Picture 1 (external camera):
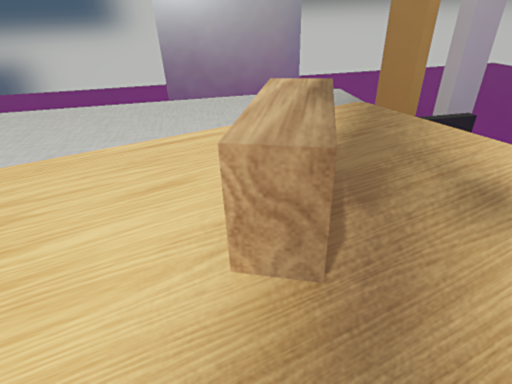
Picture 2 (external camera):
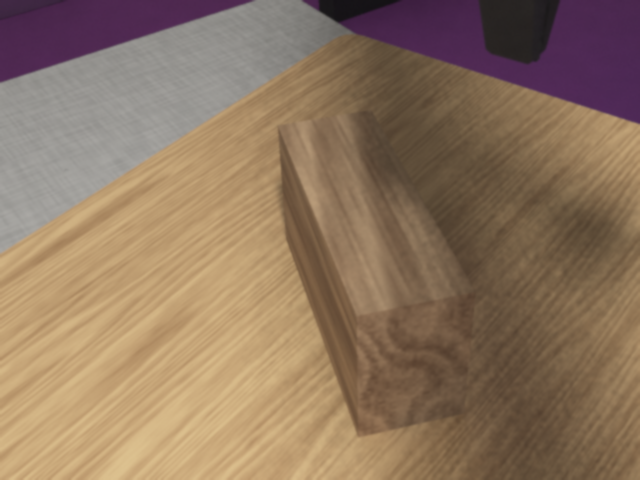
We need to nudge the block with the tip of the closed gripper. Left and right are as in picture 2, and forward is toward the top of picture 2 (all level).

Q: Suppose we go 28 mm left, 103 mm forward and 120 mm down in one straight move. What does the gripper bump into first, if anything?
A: Nothing
